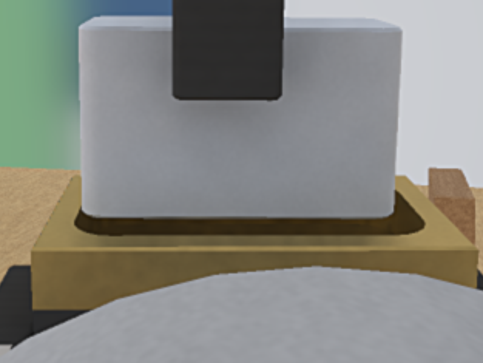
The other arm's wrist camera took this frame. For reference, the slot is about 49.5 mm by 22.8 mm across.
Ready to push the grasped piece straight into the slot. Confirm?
Yes. It's lined up and straight, so slide it straight in.

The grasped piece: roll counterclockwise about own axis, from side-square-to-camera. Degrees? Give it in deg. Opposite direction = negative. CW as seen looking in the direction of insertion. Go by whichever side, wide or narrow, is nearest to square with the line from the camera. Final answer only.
4

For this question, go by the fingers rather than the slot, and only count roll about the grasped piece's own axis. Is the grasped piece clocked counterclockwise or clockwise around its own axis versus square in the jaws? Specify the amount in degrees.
0 degrees
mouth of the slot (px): [246, 205]
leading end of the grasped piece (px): [235, 198]
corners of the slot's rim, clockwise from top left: [92, 182], [390, 181], [437, 235], [67, 236]
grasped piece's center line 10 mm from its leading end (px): [236, 133]
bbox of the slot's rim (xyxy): [67, 181, 437, 236]
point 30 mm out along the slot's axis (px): [248, 4]
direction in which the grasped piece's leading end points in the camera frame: [-0.01, 0.99, 0.16]
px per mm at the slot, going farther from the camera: 2.3
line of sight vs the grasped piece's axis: 71 degrees

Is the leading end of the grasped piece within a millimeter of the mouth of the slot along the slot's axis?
yes
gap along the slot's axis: 0.7 mm
